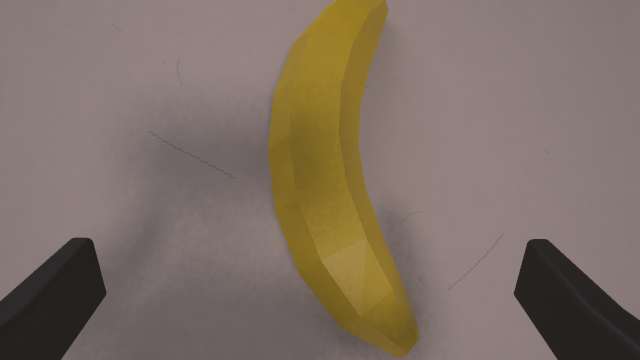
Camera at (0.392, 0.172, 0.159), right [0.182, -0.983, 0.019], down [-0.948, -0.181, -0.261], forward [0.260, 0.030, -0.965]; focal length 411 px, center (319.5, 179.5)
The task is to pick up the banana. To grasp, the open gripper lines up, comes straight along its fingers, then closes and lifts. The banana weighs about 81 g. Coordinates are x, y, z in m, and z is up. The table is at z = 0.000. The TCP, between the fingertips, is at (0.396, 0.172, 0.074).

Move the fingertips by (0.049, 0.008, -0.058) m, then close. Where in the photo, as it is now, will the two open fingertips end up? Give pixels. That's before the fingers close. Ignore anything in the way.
(201, 138) and (431, 140)

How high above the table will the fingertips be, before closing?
0.016 m

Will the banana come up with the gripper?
Yes.

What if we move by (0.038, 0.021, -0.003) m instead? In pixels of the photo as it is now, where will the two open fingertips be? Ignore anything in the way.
(69, 85) and (433, 89)

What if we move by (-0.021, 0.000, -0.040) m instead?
(147, 349) and (447, 348)
